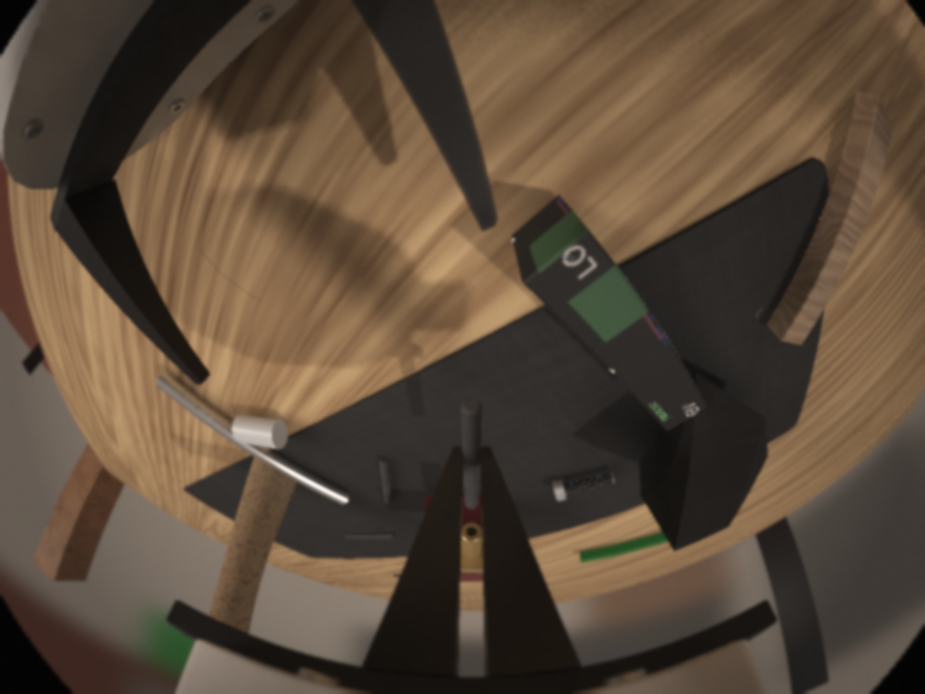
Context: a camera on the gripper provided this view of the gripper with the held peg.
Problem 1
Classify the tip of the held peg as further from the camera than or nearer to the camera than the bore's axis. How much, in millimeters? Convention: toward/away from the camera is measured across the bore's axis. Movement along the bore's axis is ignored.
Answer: 1.6 mm nearer
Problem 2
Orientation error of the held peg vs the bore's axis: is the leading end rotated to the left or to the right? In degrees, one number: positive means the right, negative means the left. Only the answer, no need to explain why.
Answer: 0.0
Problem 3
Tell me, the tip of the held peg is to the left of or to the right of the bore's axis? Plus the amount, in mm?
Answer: 0.0 mm
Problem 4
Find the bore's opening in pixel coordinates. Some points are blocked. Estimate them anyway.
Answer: (471, 531)
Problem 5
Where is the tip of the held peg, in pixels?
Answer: (471, 503)
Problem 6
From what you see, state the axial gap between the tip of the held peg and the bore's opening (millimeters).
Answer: 38.3
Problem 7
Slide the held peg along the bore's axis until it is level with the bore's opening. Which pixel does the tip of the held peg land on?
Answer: (471, 534)
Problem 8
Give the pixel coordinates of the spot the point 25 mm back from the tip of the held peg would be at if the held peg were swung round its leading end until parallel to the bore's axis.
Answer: (471, 471)
